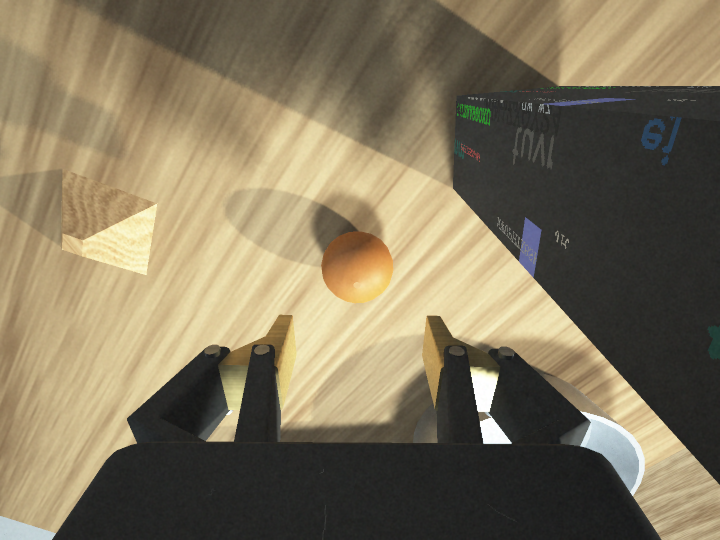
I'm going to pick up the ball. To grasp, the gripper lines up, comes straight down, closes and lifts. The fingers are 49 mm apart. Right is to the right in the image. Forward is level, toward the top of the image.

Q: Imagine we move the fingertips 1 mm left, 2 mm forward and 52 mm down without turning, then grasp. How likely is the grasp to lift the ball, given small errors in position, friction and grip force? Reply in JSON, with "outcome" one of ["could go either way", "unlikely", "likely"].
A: {"outcome": "could go either way"}

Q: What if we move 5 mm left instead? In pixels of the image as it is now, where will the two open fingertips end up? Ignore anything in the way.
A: [282, 335] and [412, 336]

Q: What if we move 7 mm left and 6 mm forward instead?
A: [273, 323] and [405, 324]

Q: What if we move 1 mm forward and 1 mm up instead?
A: [294, 335] and [424, 336]

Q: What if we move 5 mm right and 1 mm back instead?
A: [309, 336] and [438, 337]

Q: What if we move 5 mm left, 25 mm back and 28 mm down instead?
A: [299, 339] and [400, 340]

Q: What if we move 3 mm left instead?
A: [285, 335] and [415, 336]

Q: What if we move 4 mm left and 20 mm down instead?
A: [293, 306] and [407, 306]
